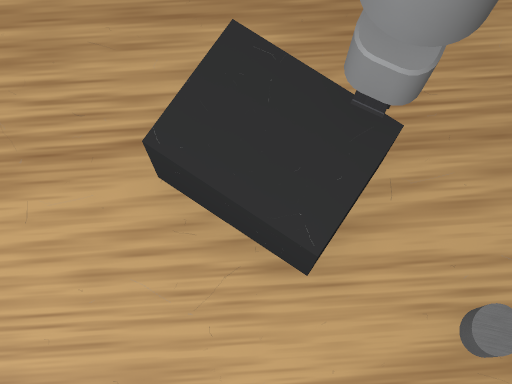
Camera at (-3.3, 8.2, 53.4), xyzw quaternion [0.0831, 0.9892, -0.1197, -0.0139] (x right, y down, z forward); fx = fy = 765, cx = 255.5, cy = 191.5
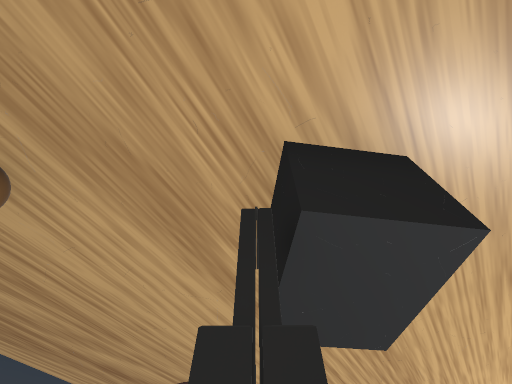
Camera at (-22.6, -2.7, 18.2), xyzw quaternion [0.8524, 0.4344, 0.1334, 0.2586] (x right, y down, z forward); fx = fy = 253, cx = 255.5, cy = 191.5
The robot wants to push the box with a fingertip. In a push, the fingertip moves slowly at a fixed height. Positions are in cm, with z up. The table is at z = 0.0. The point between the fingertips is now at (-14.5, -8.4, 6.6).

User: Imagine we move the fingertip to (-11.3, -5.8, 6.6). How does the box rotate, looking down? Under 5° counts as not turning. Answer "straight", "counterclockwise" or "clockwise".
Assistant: clockwise

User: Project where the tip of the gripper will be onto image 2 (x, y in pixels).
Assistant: (320, 234)

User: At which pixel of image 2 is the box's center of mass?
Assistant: (336, 247)

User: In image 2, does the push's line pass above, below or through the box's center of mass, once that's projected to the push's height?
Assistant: Above it

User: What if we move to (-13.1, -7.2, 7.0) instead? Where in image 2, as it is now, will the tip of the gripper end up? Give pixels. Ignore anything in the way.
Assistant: (287, 231)

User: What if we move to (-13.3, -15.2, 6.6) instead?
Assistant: (188, 275)

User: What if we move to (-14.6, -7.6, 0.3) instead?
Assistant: (263, 164)

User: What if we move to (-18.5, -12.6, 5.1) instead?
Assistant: (165, 196)

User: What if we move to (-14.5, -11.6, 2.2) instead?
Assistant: (223, 203)

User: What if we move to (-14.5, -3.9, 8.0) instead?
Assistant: (330, 199)

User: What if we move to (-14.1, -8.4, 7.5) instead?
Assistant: (260, 236)
